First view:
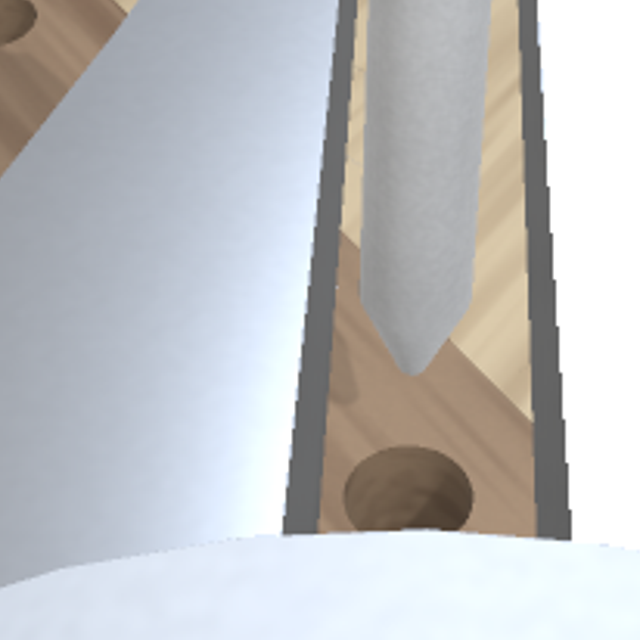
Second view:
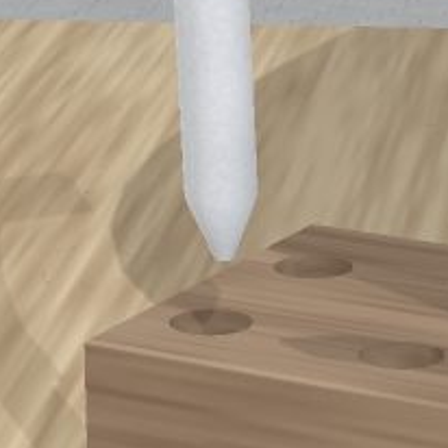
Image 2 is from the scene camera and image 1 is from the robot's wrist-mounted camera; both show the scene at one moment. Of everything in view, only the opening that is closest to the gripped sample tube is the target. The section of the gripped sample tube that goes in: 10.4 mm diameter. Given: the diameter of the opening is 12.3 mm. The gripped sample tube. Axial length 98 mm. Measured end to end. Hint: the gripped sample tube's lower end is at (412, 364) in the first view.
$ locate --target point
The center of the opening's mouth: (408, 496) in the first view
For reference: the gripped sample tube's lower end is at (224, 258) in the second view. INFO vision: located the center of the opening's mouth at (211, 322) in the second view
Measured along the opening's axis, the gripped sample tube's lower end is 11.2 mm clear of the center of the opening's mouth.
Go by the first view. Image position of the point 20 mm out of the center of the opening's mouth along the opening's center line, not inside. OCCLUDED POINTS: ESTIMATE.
(410, 336)
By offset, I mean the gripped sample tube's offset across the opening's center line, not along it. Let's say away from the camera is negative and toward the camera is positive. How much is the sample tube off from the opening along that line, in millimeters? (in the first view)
-5 mm
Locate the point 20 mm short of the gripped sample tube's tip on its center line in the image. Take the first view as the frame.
(419, 203)
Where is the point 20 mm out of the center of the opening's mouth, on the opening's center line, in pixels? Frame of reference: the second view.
(209, 189)
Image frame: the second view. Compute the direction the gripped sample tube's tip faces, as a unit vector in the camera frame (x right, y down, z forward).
[0.05, 0.96, 0.27]
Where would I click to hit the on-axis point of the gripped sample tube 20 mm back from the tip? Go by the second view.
(217, 121)
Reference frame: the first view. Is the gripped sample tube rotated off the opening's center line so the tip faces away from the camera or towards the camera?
Away
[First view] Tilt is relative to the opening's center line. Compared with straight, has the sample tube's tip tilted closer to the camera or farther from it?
Farther from the camera.
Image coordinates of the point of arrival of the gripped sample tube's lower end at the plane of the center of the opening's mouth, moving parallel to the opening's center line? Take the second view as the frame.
(225, 333)
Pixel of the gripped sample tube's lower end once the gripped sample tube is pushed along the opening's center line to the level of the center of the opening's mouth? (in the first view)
(410, 450)
